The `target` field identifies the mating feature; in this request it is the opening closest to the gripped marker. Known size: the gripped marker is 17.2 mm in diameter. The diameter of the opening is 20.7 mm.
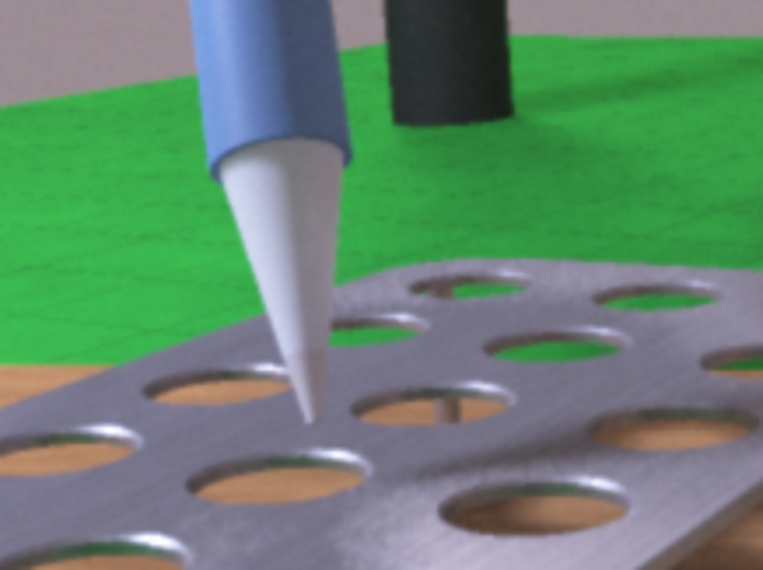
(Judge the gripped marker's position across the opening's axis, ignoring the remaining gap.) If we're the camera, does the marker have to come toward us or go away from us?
away from us
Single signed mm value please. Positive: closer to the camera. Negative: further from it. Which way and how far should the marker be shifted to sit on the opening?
-5.0
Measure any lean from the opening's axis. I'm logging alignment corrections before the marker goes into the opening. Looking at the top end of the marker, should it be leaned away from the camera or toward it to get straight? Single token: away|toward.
toward
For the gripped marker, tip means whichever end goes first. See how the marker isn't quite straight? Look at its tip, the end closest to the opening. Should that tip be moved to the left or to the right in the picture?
Left
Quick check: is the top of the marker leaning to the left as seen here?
Yes.
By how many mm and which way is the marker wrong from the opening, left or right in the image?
4.5 mm right
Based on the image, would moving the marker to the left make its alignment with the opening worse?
No
